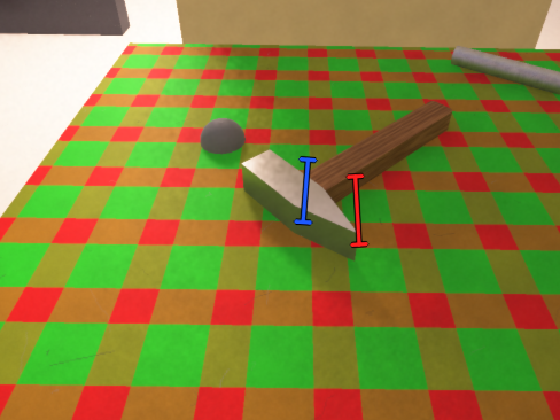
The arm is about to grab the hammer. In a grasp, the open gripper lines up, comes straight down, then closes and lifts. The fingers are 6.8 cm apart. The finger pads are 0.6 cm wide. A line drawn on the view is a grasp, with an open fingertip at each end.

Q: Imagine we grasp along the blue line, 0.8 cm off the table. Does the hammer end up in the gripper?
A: No.
